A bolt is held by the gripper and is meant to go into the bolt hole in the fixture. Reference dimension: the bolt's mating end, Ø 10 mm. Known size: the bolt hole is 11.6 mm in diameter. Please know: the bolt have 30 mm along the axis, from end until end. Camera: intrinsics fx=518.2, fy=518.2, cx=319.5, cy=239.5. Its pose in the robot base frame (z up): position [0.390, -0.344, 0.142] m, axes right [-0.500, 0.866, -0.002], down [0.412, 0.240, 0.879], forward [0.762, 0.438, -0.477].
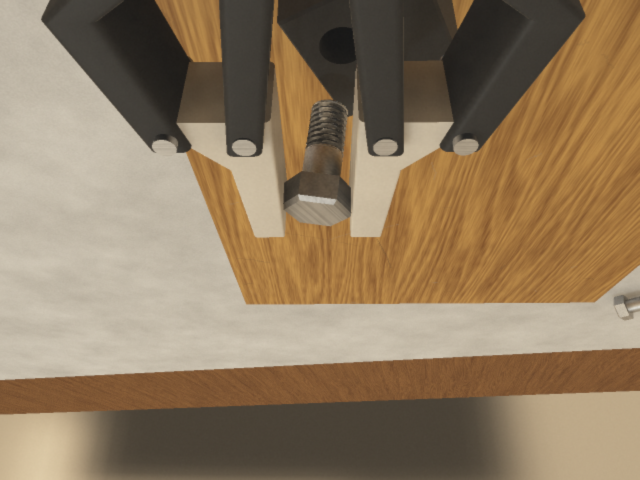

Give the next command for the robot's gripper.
Tilt the bolt's rear end 7° right and 8° closer to the camera, pivoting on its tip. Move the bolt 3.4 mm right and 12.4 mm closer to the camera. Then guide it straight in.
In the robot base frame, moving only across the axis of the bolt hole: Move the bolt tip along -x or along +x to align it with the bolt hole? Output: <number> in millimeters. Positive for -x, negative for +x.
12.3
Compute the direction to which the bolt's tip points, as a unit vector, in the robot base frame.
[-0.19, 0.03, -0.98]
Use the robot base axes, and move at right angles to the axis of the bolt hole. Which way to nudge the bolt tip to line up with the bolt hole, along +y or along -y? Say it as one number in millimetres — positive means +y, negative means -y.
-3.8
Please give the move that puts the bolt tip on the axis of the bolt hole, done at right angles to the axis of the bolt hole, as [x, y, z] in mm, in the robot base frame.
[-12.3, -3.8, 0.0]
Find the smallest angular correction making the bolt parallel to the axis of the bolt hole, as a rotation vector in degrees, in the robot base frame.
[-2, -11, 0]
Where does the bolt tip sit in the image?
(330, 109)
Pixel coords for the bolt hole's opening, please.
(342, 46)
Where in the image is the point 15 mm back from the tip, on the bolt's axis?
(323, 160)
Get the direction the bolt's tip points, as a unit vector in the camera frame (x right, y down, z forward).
[0.12, -0.93, 0.34]
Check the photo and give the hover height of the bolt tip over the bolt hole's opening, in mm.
9.4
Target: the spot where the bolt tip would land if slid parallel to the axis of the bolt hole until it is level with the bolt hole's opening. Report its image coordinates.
(329, 83)
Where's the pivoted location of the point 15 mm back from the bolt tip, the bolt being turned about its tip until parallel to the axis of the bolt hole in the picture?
(330, 155)
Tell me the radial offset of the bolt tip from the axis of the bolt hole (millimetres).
12.8
